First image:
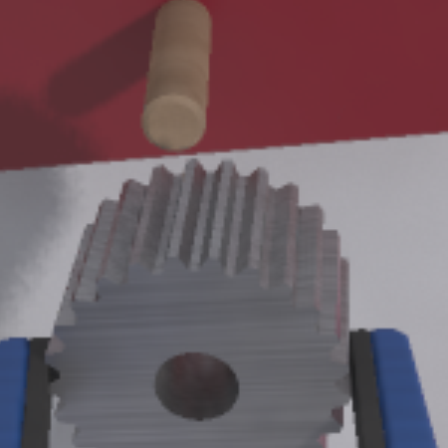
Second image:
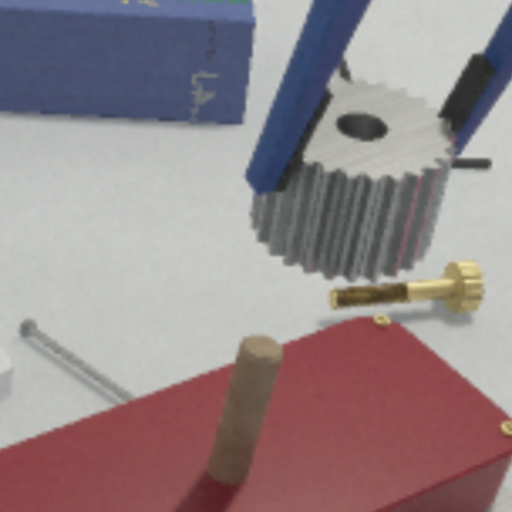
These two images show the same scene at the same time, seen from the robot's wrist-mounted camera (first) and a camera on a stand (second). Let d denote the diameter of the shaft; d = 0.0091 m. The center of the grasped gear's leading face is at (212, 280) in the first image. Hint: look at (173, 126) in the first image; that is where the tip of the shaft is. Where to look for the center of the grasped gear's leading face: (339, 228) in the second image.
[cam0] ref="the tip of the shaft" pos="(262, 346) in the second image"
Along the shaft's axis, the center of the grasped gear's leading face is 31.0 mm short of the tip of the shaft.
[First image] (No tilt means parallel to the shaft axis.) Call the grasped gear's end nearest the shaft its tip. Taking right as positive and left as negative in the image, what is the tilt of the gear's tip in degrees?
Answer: 3°

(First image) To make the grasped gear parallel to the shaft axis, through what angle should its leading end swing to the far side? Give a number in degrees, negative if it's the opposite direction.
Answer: -2

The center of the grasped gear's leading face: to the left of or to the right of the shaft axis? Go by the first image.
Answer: Right

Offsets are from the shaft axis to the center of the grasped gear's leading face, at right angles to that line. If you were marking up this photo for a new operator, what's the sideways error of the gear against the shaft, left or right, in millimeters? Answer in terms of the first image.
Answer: Right, 6.6 mm

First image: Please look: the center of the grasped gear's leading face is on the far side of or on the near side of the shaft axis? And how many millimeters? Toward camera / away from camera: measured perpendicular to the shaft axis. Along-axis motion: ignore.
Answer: Far side, 4.6 mm

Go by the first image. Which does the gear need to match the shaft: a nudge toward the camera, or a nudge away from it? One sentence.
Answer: It needs a nudge toward the camera.
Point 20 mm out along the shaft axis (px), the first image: (166, 199)
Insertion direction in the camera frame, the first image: [0.02, -0.59, 0.81]
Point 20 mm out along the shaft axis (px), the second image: (284, 266)
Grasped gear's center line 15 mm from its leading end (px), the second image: (354, 160)
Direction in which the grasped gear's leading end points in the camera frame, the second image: [-0.05, 0.70, 0.71]
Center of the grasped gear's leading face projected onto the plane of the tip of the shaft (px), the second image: (301, 354)
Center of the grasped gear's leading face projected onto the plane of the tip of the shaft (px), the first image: (217, 157)

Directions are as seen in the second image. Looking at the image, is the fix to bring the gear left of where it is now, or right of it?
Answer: The fix is to bring it left.

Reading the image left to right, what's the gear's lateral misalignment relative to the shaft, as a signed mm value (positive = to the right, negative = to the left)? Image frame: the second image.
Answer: +8.0 mm
